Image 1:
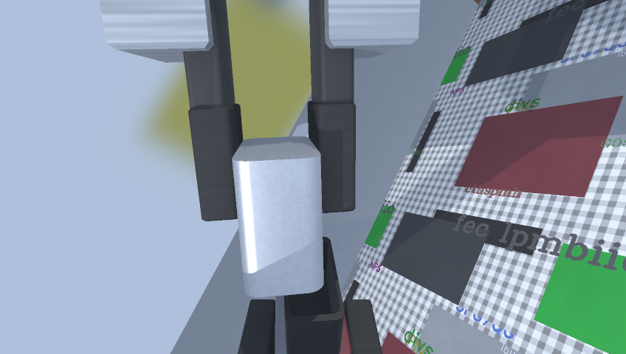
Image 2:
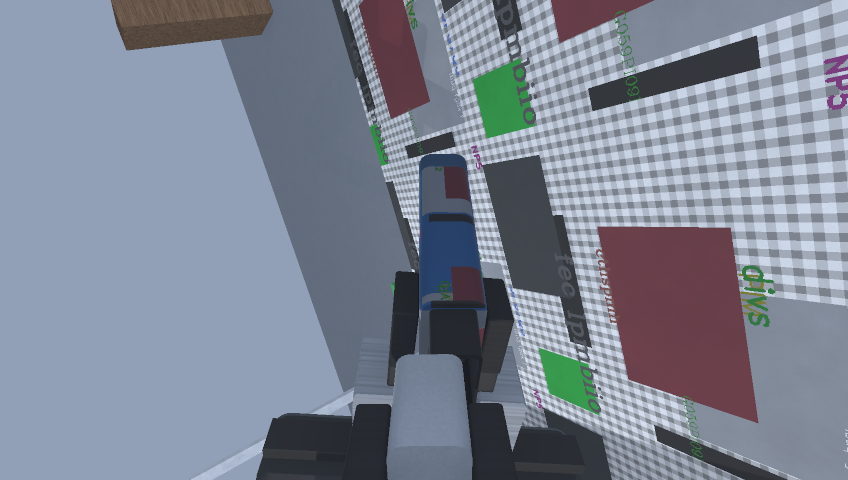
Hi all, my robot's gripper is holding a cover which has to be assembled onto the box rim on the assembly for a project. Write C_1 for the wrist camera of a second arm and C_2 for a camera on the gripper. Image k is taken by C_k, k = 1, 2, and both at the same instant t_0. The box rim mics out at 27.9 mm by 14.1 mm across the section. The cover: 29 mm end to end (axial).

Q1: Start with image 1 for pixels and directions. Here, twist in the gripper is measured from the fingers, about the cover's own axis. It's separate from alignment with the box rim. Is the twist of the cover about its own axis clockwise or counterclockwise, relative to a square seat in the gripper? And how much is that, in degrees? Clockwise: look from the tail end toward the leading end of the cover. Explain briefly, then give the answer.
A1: Across its leading end, its midline runs from (248, 262) to (317, 256)
Square in the fingers, that would run from (248, 262) to (317, 256)
So it's rolled about 0°
Answer: 0°
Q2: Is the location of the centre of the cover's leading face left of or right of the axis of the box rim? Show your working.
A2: Leading end at (283, 259), box rim at (310, 273)
Gap along the axis ≈ 5.3 mm
Pushed straight on, it lands at (283, 273)
Its miss has a component of 26.6 px left
Scale that way ≈ 3.79 px/mm
Offset = 26.6 / 3.79 = 7.0 mm
Answer: Left
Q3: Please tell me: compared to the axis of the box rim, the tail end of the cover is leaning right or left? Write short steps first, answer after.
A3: Leading end at (283, 259)
20 mm back along its center line: (278, 184)
If it were straight, that would be at (280, 196)
The difference has a component of 2.5 px left
At about 4.34 px/mm, that's 2.5 / 4.34 = 0.6 mm
Its tail end leans asin(0.6 / 20) = 2° that way, so its leading end points right
Answer: Left
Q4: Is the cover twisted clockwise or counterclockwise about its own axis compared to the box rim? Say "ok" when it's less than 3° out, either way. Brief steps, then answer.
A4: Across its leading end, its midline runs from (248, 262) to (317, 256)
Matched to the box rim, that would run from (248, 262) to (317, 257)
So it's rolled about 1° counterclockwise
Answer: ok
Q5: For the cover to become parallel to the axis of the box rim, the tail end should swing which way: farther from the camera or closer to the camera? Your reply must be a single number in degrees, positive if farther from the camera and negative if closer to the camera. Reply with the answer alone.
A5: -18
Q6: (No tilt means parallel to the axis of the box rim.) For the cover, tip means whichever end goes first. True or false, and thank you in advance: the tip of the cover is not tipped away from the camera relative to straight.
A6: True
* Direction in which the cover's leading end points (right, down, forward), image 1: [0.03, 0.97, 0.26]
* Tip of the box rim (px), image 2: (454, 383)
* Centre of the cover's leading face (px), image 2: (429, 400)
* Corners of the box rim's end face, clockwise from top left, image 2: (430, 355), (483, 355), (474, 408), (428, 408)
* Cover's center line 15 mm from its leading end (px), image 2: (429, 445)
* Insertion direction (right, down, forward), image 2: [-0.01, -0.66, 0.75]
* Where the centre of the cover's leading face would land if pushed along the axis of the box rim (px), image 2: (429, 382)
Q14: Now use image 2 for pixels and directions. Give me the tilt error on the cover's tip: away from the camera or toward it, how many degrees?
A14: Away from the camera, 18°
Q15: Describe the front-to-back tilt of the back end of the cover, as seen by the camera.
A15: Leaning toward the camera
